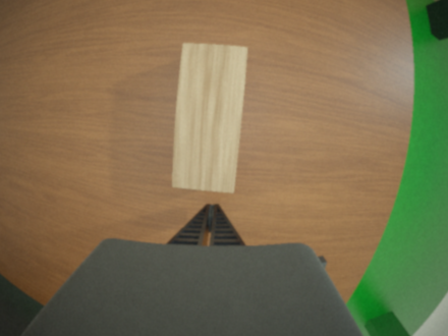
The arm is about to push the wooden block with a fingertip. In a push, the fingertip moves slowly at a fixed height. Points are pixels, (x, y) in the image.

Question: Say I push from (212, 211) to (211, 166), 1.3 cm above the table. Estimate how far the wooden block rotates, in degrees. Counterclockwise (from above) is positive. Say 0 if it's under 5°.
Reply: 0
